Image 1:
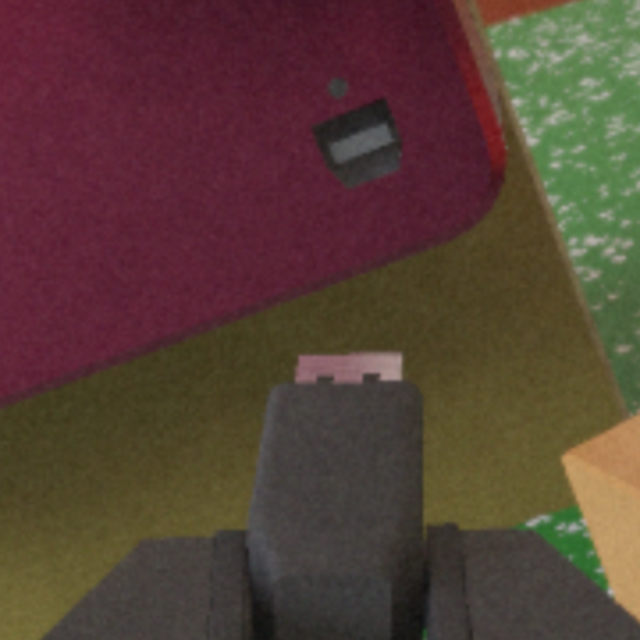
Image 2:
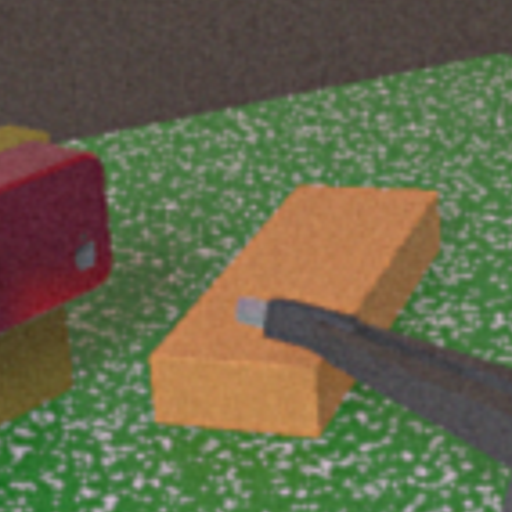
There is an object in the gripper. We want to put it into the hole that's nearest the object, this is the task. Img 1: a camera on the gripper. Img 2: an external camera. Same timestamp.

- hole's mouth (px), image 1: (360, 145)
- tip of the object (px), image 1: (351, 396)
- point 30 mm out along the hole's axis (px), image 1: (353, 225)
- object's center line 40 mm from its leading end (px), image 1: (334, 617)
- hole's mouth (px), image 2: (85, 256)
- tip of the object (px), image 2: (244, 309)
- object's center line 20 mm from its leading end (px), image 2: (297, 323)
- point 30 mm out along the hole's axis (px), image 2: (155, 274)
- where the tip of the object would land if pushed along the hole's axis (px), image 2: (85, 267)
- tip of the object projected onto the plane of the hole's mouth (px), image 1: (367, 178)

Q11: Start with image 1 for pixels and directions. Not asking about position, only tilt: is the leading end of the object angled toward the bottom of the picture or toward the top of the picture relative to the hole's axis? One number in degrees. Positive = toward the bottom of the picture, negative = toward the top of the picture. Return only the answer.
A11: 0

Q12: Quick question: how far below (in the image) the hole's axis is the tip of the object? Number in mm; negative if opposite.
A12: 3.6

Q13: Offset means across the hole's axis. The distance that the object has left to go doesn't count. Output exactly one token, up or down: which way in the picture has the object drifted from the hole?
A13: down

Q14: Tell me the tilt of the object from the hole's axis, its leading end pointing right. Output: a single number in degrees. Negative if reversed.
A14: 0

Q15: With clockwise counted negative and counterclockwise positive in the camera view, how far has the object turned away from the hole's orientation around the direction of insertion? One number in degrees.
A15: -20°

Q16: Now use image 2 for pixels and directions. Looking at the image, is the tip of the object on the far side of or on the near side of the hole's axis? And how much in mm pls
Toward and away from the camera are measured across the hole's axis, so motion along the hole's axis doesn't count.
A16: far side, 1.2 mm

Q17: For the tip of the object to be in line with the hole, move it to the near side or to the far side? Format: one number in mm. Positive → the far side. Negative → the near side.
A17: -1.2

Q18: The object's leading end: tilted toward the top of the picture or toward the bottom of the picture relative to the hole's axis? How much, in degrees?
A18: 0 deg
